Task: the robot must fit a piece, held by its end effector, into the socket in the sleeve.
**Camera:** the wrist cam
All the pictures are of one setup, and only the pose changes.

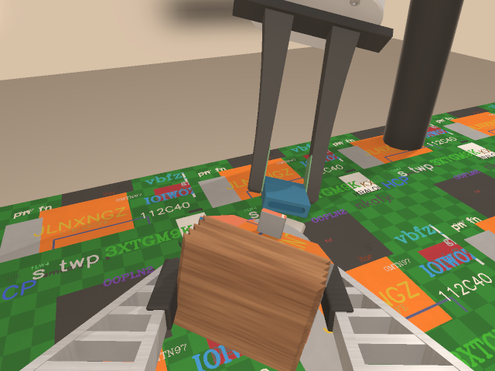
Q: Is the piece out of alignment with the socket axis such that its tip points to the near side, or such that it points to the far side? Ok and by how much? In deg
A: 8° to the far side

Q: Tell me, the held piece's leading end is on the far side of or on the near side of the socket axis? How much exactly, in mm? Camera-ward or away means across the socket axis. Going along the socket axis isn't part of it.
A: 1.7 mm to the far side

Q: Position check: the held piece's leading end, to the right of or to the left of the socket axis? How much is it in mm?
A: 0.8 mm left
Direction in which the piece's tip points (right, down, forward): [0.33, -0.32, 0.89]
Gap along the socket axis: 8.2 mm

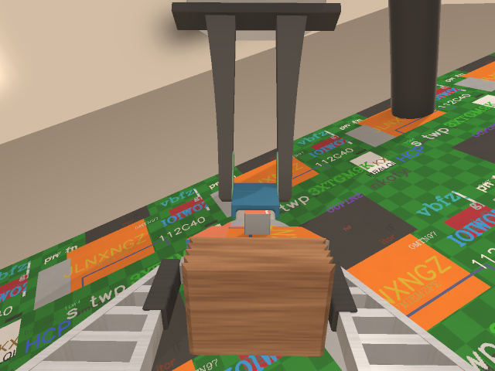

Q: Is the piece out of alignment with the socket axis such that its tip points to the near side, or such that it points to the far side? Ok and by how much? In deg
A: 0°

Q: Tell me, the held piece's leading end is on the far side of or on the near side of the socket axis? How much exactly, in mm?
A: 0.0 mm

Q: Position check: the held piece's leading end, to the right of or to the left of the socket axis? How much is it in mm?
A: 0.0 mm
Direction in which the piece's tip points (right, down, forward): [0.01, -0.41, 0.91]
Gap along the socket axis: 0.8 mm
